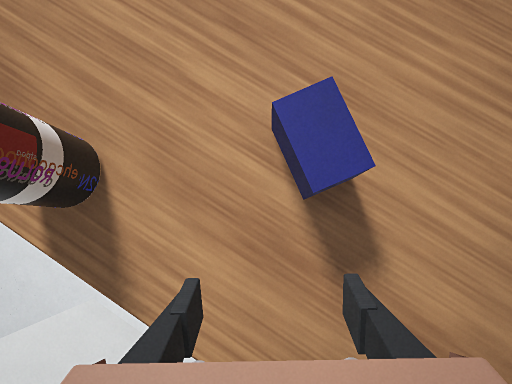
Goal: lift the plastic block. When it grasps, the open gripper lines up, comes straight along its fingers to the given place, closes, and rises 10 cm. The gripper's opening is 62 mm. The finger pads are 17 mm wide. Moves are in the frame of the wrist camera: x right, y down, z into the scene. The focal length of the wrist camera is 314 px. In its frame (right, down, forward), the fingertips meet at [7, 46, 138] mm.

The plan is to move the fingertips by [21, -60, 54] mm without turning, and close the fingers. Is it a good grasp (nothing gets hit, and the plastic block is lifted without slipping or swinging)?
No.

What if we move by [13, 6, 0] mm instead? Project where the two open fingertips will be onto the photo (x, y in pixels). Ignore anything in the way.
[230, 310] and [372, 307]

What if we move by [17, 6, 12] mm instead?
[240, 301] and [370, 298]

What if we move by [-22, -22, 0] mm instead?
[151, 248] and [291, 243]

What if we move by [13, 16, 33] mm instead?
[235, 306] and [349, 303]

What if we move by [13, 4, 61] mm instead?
[239, 272] and [337, 269]

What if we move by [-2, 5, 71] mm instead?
[217, 270] and [310, 267]

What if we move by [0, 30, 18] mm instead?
[208, 346] and [332, 343]

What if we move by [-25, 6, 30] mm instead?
[164, 290] and [279, 287]
